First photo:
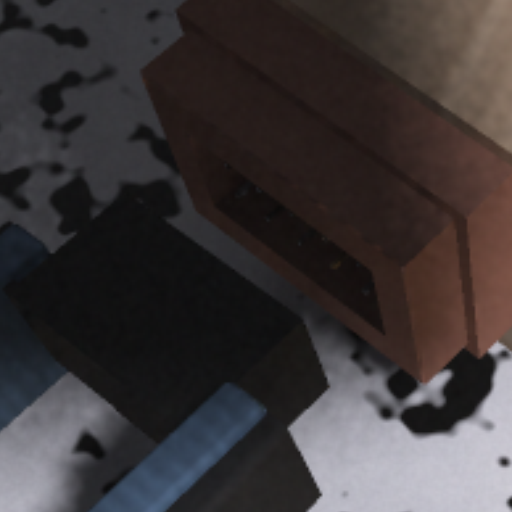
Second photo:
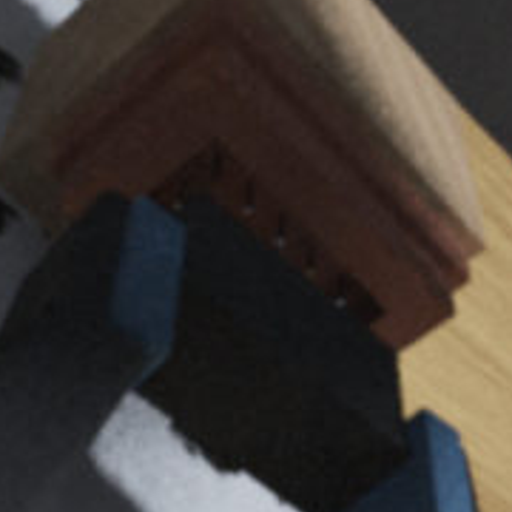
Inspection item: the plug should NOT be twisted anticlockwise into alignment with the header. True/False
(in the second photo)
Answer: True

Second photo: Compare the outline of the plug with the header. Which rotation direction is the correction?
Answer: Clockwise

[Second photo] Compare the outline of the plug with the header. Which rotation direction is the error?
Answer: Counterclockwise

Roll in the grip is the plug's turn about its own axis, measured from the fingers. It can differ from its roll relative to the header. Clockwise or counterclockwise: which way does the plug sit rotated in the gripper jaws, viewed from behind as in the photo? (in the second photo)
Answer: Clockwise

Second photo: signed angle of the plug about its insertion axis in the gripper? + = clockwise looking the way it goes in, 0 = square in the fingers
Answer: +3°

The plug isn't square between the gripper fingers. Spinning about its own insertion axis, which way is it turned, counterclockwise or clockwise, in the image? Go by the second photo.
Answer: clockwise
